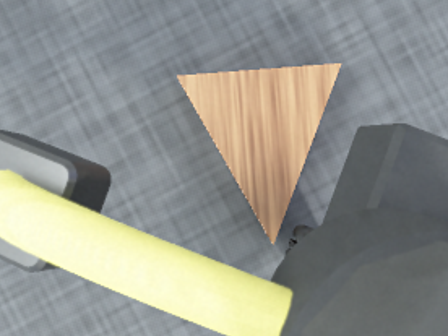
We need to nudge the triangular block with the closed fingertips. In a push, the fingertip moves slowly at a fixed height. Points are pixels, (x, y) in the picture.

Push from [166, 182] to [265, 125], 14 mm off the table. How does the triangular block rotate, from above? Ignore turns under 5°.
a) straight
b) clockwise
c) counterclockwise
a
